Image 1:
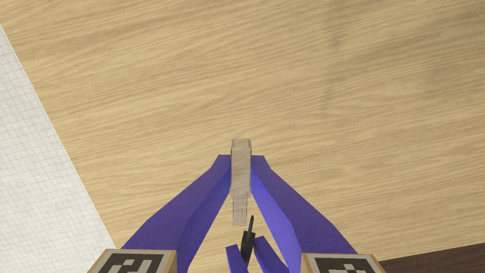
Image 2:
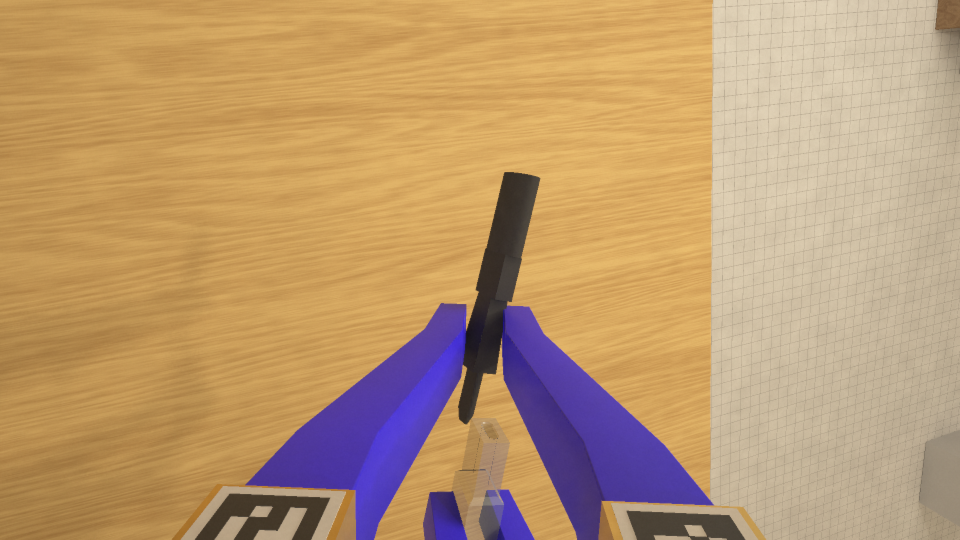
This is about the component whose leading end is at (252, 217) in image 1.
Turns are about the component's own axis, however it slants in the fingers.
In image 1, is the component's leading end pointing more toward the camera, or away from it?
toward

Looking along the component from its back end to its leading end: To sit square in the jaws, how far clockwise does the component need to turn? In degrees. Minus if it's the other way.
28

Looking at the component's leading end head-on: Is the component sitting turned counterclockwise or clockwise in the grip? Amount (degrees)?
clockwise, 28°

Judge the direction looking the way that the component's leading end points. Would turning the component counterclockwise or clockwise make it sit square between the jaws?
clockwise

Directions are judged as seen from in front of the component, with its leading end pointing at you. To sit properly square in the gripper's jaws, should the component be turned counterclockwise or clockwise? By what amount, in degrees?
counterclockwise, 28°
